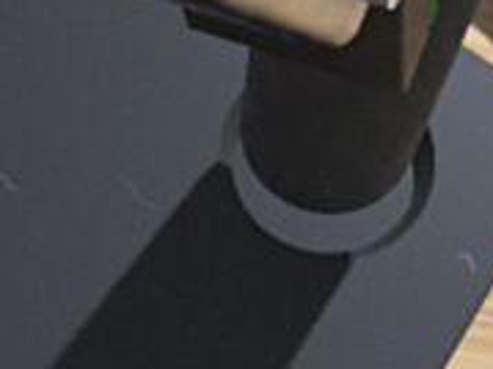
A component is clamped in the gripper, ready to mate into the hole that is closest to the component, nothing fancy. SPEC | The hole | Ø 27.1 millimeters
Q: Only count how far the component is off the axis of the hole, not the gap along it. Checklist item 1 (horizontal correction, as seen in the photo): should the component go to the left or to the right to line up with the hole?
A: Right
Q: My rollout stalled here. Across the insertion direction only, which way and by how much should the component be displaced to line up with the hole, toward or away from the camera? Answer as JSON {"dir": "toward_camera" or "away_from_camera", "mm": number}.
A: {"dir": "away_from_camera", "mm": 0.8}
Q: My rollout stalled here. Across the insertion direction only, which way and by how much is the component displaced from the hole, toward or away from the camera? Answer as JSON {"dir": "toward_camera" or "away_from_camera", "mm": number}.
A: {"dir": "toward_camera", "mm": 0.8}
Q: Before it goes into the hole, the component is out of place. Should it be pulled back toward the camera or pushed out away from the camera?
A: Pushed out
